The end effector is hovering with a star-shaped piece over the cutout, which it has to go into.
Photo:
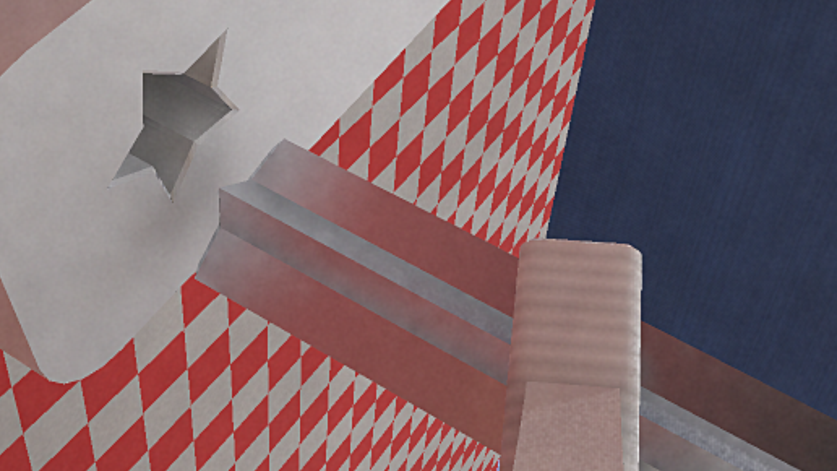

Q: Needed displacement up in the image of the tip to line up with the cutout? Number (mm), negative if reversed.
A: 4.3
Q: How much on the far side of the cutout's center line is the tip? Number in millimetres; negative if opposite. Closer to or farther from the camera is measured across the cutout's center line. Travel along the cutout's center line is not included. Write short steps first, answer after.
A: Tip at (243, 212), cutout at (180, 120)
Gap along the axis ≈ 5.3 mm
Pushed straight in, it lands at (196, 186)
Its miss has a component of 46.5 px away from the camera
Scale that way ≈ 5.88 px/mm
Offset = 46.5 / 5.88 = 7.9 mm
=> 7.9
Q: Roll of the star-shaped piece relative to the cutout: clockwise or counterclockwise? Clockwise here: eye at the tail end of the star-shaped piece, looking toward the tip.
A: counterclockwise
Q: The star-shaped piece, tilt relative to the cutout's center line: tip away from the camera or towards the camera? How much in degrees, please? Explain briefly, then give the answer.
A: Tip at (243, 212)
30 mm back along its center line: (542, 374)
If it were straight, that would be at (542, 374)
The difference has a component of 0.0 px away from the camera
At about 2.28 px/mm, that's 0.0 / 2.28 = 0.0 mm
Its tail end leans asin(0.0 / 30) = 0° that way
=> 0°
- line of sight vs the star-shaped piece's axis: 64°
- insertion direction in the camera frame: [-0.86, -0.39, 0.33]
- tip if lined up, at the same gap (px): (230, 146)
